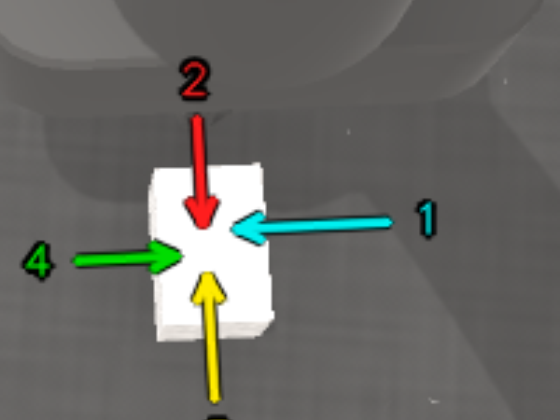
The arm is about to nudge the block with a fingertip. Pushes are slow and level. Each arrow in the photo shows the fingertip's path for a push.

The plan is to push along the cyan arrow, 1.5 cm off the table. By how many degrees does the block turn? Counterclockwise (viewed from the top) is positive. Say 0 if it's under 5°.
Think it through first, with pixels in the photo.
The push goes from (387, 222) to (238, 229).
In the photo, it goes mostly left.
The center of mass is at (207, 254).
The push's line passes above the center of mass.
Pushing left, above the center of mass, turns it counterclockwise.
Answer: 12
